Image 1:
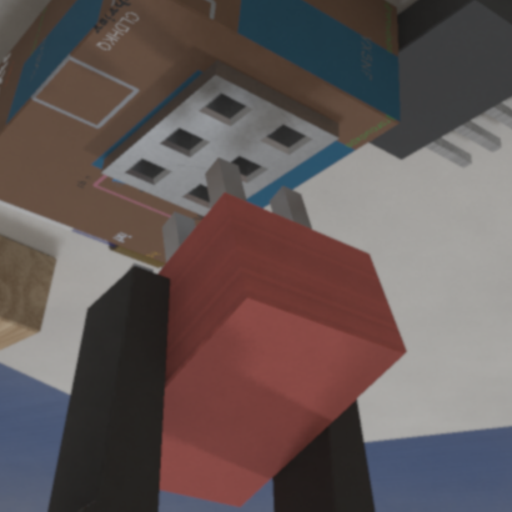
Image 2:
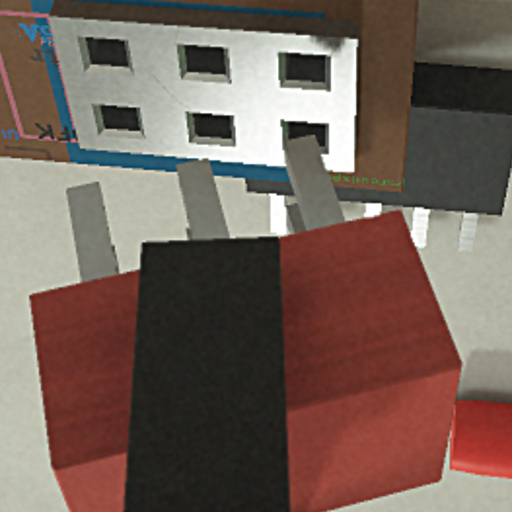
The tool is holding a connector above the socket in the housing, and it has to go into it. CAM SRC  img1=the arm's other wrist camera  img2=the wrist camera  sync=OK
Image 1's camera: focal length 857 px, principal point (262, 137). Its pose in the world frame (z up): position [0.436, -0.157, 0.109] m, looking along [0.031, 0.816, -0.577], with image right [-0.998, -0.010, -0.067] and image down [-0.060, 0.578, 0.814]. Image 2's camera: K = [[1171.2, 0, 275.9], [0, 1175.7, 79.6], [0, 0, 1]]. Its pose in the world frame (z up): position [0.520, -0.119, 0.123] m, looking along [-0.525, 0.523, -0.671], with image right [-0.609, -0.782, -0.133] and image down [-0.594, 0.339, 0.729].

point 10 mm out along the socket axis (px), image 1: (208, 207)
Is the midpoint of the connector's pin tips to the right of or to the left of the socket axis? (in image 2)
right
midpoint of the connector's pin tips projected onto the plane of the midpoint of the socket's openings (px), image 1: (220, 152)
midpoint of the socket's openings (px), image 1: (214, 156)
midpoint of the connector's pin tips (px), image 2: (197, 203)
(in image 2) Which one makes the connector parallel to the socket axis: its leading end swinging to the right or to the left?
right
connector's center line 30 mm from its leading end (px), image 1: (239, 395)
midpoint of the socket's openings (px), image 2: (207, 97)
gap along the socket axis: 15.9 mm
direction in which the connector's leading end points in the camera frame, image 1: [-0.17, -0.60, 0.78]
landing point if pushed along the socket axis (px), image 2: (220, 99)
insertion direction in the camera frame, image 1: [0.07, -0.81, 0.58]
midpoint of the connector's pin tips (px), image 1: (210, 236)
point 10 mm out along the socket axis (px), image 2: (193, 161)
